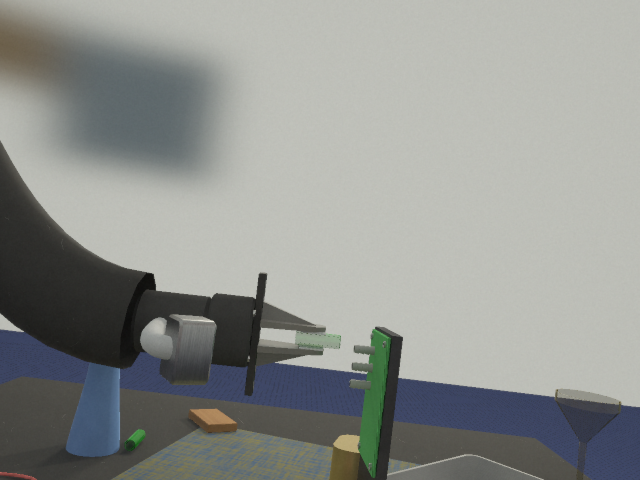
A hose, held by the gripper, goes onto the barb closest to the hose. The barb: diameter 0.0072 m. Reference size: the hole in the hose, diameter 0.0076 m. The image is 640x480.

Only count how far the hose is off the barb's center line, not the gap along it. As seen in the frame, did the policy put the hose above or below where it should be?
Above

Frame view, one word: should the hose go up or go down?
down
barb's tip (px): (354, 348)
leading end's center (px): (339, 342)
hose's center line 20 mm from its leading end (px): (314, 339)
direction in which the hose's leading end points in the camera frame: [0.99, 0.12, 0.05]
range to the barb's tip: 44.6 cm
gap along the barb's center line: 11.7 mm
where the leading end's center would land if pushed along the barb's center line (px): (354, 343)
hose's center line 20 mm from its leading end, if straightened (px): (314, 339)
